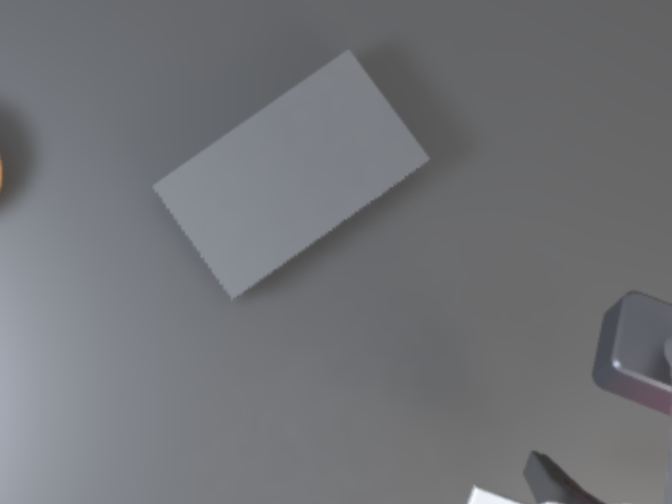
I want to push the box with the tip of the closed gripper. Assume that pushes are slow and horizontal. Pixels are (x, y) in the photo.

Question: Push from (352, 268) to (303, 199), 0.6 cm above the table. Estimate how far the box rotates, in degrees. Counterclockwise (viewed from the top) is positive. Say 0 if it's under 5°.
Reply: 0
